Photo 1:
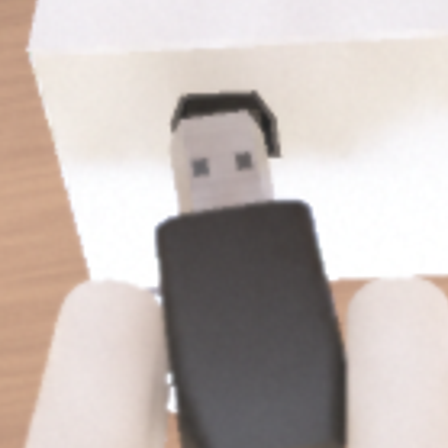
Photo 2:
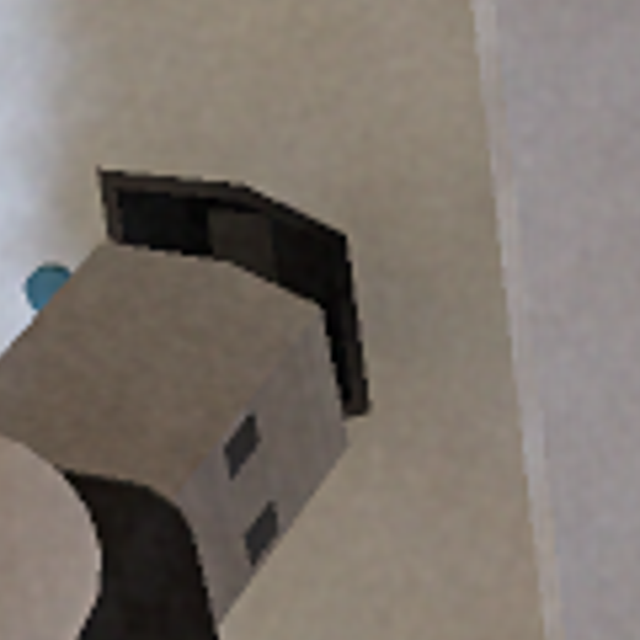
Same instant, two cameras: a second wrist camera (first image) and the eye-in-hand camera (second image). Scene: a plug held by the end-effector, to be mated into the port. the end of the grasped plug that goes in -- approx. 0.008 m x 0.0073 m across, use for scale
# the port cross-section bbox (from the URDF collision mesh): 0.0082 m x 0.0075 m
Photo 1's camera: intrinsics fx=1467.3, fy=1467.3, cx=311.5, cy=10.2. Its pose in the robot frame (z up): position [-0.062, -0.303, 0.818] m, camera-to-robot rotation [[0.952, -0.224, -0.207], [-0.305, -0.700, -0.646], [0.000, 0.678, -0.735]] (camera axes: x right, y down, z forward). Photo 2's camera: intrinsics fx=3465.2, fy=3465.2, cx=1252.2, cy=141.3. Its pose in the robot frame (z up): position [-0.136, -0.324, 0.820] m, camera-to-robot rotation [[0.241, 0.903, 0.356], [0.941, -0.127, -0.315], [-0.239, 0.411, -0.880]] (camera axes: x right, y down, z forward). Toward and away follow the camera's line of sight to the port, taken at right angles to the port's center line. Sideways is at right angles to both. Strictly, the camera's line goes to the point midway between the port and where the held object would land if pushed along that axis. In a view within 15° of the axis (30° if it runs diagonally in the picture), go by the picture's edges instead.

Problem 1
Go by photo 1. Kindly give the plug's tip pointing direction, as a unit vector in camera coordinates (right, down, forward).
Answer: [-0.18, -0.67, 0.72]
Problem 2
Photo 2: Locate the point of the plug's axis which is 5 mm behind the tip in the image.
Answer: (154, 454)
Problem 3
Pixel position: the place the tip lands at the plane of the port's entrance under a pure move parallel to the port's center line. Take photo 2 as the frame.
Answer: (285, 306)
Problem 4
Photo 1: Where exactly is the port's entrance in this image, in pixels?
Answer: (224, 126)
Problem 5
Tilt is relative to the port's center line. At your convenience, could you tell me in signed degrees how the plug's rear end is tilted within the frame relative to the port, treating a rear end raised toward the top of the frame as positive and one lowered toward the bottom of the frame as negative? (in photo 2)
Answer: -7°
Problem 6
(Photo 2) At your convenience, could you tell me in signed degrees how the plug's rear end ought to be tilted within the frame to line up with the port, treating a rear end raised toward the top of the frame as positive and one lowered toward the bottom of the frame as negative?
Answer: +7°
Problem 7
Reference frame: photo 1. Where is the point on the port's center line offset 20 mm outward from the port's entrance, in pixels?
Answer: (212, 316)
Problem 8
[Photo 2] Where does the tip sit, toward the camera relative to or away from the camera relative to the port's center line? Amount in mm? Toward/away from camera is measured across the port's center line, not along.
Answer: Toward, 2 mm
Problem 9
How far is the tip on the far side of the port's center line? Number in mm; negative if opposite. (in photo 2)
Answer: -2
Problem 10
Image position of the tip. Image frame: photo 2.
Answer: (233, 354)
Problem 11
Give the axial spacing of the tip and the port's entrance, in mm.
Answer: 3 mm
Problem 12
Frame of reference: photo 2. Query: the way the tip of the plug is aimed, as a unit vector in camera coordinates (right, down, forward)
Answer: [0.25, -0.56, 0.79]
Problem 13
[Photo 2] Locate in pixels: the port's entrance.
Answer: (238, 310)
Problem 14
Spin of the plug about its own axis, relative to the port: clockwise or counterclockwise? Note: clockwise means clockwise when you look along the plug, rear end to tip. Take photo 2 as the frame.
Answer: Clockwise
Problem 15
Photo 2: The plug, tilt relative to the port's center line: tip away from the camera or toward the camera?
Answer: Toward
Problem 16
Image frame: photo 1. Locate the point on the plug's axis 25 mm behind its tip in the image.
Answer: (260, 394)
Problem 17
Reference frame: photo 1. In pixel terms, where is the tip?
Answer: (215, 142)
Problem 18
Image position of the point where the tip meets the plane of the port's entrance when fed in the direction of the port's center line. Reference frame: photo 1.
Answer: (217, 113)
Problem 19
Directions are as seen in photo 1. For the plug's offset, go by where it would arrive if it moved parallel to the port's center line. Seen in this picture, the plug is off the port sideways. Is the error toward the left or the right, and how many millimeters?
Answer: Toward the left, 1 mm
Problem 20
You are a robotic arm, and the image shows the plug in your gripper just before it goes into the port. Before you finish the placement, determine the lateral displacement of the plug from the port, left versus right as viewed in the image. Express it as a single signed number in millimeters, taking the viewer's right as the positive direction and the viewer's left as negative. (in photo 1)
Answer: -1 mm
